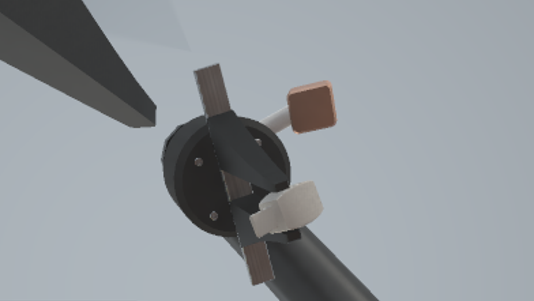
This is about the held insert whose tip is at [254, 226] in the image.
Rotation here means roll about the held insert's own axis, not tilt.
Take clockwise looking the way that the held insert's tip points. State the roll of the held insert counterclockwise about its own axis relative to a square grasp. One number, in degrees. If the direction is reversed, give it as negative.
-10.8
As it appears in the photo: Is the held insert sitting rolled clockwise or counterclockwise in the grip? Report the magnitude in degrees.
Counterclockwise, 10.8°
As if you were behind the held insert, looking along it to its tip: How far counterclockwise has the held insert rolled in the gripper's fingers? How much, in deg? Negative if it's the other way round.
-10.8
